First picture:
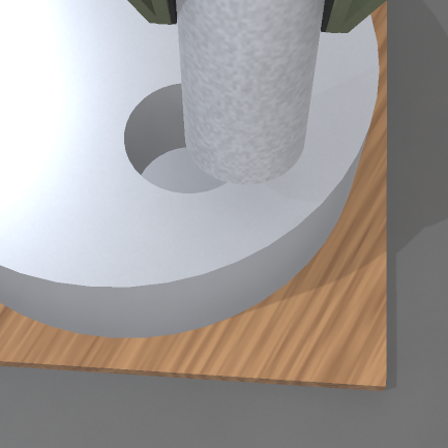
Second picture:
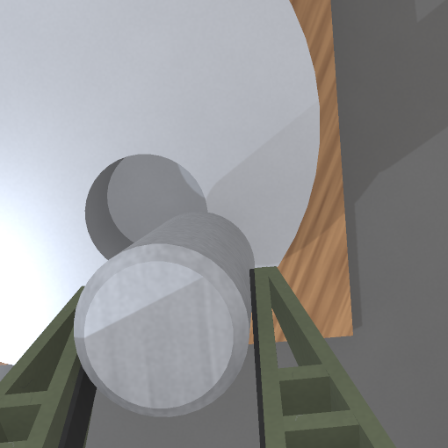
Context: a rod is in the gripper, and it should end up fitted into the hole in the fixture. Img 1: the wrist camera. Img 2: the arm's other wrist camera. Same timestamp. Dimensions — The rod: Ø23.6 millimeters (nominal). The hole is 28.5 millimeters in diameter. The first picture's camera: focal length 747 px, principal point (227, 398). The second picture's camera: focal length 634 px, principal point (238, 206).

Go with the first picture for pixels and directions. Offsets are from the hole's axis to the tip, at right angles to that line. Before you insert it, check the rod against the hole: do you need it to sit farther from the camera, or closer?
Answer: Farther
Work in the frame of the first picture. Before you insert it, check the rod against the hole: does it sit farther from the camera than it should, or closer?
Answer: Closer
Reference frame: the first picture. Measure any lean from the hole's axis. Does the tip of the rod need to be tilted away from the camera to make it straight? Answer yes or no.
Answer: yes
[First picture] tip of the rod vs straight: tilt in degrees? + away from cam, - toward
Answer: -6°
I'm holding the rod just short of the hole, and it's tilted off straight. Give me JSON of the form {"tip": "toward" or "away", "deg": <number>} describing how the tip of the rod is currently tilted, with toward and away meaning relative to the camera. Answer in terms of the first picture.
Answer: {"tip": "toward", "deg": 6}
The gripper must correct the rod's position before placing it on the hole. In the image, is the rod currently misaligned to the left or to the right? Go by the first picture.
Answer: To the right
